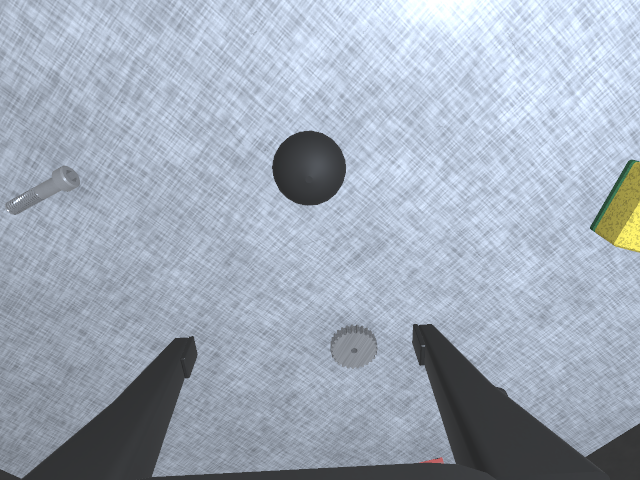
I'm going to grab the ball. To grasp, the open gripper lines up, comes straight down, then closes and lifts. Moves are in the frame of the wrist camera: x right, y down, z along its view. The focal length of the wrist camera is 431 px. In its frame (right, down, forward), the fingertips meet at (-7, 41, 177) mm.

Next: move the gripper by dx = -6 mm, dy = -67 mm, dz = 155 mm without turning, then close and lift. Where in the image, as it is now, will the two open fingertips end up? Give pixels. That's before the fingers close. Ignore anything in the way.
(246, 209) and (361, 203)

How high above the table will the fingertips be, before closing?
24 mm

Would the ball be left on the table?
Yes

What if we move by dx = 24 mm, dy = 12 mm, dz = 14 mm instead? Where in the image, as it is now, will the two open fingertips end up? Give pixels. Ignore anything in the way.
(259, 363) and (460, 352)

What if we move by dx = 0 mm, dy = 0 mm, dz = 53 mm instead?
(224, 319) and (390, 310)

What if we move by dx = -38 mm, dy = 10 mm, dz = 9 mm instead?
(114, 362) and (319, 351)

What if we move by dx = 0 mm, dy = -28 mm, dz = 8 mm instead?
(201, 275) and (408, 264)
